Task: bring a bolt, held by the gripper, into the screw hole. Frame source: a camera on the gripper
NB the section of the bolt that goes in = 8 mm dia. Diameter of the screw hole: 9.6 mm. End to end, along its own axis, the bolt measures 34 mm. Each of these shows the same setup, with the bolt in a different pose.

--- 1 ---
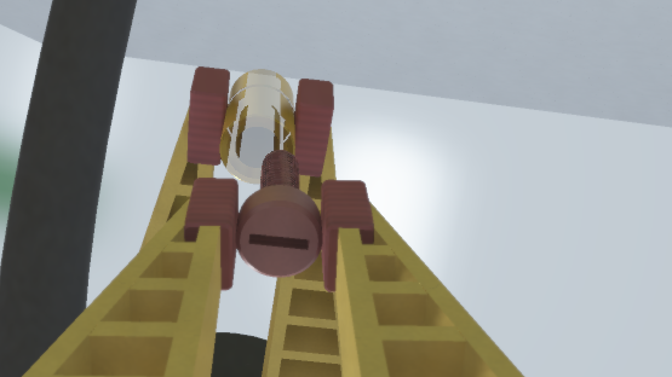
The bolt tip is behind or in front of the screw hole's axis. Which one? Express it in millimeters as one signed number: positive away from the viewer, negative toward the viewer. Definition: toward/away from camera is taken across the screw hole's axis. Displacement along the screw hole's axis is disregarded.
2

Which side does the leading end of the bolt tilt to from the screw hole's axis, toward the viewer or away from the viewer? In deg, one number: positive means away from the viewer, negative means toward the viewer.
0.0

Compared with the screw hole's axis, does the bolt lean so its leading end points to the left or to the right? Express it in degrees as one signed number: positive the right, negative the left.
0.0

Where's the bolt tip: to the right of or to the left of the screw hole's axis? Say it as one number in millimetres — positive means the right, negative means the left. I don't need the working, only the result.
5
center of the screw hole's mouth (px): (257, 150)
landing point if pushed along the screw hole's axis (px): (280, 161)

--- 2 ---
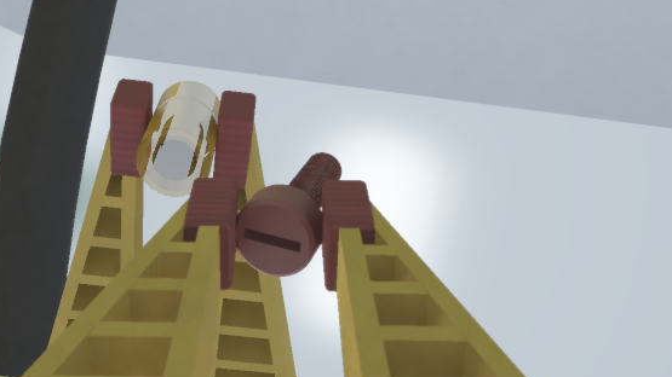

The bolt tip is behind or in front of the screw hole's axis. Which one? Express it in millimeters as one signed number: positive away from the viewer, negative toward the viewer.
-4

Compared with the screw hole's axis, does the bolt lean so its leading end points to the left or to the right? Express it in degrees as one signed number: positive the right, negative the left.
17.9

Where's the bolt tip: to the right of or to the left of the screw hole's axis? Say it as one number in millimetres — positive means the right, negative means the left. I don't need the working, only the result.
32
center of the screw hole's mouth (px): (173, 163)
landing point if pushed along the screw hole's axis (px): (323, 163)

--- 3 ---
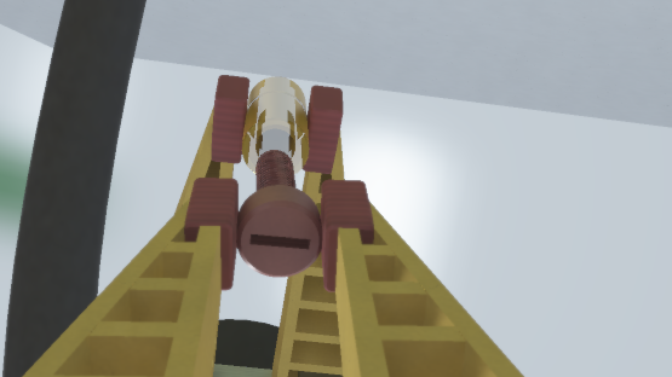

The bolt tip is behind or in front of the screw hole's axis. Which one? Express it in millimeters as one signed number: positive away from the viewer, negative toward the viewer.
-6

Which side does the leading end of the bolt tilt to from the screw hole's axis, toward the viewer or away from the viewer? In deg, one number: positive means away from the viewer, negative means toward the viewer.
0.0

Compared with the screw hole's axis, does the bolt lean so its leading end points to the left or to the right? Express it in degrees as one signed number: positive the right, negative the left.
-2.3
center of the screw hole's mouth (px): (275, 150)
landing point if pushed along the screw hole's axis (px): (275, 128)

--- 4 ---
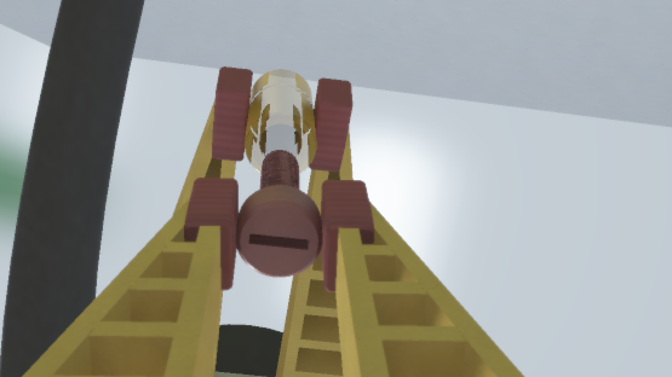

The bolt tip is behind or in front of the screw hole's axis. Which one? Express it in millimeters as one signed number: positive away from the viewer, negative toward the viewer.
0

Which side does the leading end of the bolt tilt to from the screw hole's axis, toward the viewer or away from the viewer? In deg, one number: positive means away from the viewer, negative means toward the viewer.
0.0

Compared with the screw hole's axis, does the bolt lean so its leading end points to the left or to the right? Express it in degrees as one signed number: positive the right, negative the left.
0.0

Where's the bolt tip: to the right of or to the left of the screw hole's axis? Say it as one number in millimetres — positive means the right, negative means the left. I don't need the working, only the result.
0
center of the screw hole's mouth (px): (280, 146)
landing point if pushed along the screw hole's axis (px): (280, 146)

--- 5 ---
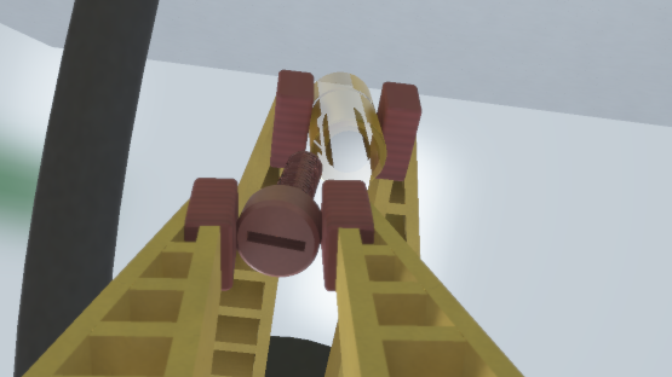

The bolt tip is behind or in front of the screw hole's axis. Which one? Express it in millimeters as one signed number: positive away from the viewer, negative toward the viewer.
1

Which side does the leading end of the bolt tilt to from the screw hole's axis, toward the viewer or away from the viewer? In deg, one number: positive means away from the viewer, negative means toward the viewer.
1.4

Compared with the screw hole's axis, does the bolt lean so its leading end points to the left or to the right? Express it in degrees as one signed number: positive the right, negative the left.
9.6

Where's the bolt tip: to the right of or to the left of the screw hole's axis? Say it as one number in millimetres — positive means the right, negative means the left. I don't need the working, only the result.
-9
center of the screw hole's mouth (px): (348, 154)
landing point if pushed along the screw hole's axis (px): (304, 166)

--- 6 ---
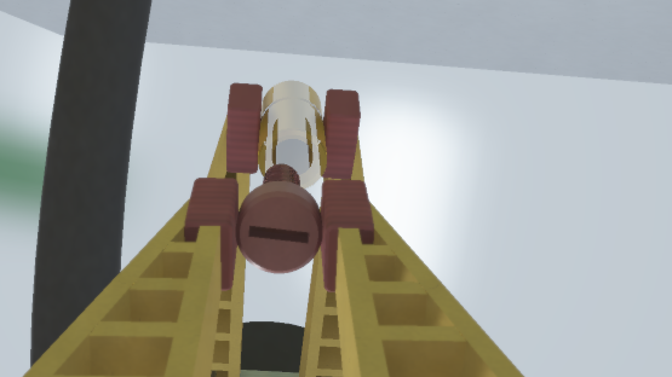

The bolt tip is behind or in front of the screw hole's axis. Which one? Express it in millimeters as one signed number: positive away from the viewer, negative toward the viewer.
-3

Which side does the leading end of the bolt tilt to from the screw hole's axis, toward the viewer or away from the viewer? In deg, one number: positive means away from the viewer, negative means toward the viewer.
9.5

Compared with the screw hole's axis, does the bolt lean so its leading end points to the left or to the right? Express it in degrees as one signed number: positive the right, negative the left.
0.5

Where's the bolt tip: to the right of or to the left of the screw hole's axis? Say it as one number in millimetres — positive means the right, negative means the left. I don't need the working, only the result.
-2
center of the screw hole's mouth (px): (292, 160)
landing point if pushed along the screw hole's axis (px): (281, 150)

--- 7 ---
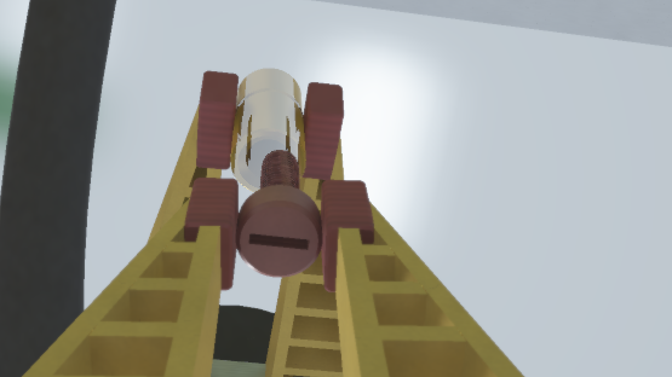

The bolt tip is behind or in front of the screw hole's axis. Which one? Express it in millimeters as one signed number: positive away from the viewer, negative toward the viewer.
0

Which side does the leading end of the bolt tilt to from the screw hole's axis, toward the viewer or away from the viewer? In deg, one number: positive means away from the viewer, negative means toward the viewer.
5.6

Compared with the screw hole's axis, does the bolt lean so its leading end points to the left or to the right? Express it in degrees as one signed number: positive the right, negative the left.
0.7

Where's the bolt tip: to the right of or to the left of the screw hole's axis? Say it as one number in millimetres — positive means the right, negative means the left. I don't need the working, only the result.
3
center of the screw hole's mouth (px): (268, 163)
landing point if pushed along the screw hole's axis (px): (280, 163)
